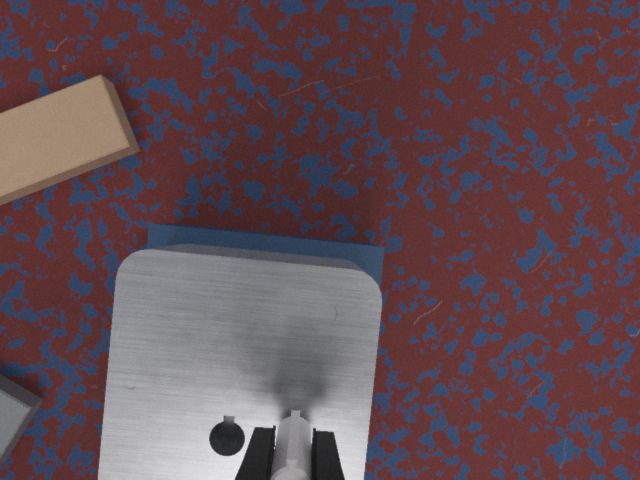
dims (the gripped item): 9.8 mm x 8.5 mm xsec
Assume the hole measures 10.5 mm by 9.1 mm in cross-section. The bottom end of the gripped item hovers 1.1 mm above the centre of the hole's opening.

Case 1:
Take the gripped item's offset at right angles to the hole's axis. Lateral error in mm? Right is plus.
16 mm
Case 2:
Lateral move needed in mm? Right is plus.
-16 mm
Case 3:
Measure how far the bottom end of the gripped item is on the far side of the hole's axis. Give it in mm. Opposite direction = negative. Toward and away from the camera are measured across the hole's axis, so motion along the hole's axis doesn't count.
-6
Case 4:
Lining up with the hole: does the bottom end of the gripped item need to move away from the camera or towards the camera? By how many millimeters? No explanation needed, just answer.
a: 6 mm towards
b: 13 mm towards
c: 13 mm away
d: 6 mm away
d
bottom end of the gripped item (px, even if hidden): (294, 431)
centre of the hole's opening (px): (227, 438)
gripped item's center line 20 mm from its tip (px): (291, 474)
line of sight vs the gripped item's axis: 24.7°
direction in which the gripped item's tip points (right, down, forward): [-0.02, -0.04, 1.00]
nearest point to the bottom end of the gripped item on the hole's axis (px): (226, 440)
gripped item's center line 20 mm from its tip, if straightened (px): (291, 473)
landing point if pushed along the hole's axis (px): (294, 429)
